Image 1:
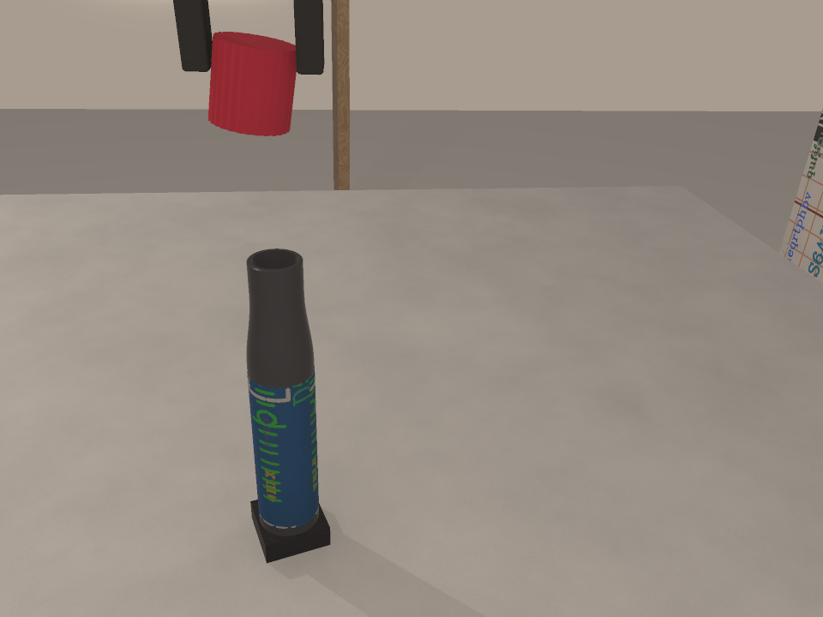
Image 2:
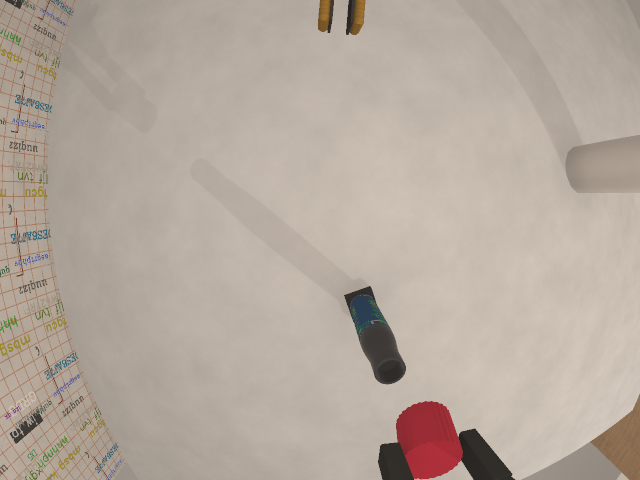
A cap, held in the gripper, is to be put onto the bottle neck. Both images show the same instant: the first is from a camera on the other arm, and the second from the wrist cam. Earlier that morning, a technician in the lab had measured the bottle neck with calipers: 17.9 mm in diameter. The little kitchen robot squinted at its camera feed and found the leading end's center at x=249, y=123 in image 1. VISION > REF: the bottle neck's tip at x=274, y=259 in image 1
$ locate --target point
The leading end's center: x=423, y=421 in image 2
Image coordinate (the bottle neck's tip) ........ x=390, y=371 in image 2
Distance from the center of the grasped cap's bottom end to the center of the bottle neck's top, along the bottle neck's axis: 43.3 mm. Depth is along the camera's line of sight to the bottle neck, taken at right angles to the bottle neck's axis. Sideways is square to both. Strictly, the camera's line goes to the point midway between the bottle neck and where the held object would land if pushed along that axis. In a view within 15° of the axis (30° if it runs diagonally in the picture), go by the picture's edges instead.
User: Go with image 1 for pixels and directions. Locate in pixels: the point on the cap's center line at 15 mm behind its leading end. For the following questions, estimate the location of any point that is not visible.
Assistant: x=254, y=71

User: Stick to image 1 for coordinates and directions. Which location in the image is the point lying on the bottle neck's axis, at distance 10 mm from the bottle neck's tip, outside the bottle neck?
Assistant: x=273, y=230

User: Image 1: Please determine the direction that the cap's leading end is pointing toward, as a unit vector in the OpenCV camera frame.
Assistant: [-0.19, 0.87, 0.45]

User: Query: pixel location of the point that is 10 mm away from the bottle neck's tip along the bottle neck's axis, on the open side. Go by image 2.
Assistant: x=394, y=381

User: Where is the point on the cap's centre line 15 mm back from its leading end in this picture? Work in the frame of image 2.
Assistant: x=428, y=446

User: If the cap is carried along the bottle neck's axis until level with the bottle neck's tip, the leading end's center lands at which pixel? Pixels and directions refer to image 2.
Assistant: x=399, y=370

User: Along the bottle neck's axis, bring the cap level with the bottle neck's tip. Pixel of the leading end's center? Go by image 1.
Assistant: x=258, y=259

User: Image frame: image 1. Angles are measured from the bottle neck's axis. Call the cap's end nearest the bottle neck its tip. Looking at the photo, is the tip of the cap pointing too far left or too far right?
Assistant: It's pointing too far left.
